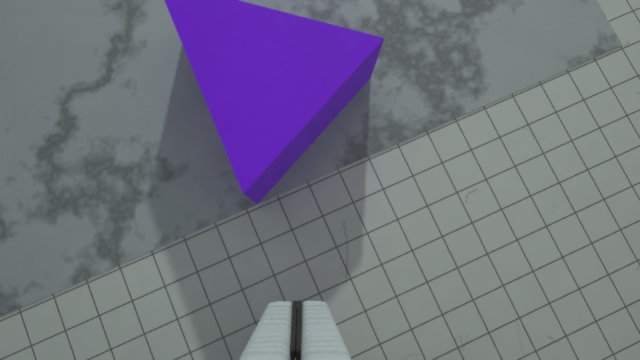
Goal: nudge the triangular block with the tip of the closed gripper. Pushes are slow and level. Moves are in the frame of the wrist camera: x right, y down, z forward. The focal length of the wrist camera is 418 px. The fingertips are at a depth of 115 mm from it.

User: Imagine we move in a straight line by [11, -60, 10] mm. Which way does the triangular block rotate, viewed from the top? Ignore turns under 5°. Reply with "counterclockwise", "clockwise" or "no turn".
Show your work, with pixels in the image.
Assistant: The push goes from [297, 306] to [337, 96].
In the image, it goes mostly up.
The center of mass is at [266, 86].
The push's line passes right of the center of mass.
Pushing up, right of the center of mass, turns it counterclockwise.
Answer: counterclockwise
